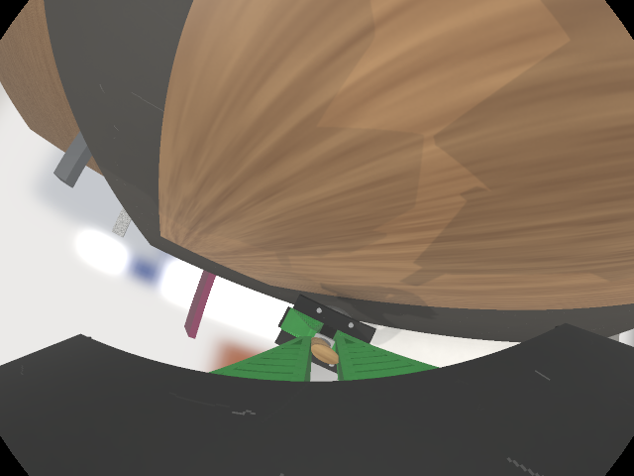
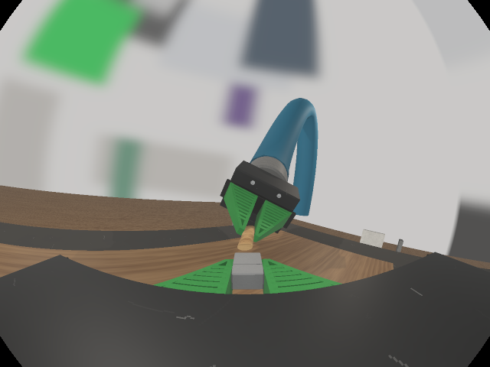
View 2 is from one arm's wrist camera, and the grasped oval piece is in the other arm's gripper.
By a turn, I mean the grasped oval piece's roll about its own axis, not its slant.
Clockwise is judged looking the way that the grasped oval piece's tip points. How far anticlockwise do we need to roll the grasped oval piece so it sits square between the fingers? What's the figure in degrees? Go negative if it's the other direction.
+32
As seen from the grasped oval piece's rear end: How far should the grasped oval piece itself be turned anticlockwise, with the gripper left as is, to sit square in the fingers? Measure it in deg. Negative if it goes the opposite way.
+32
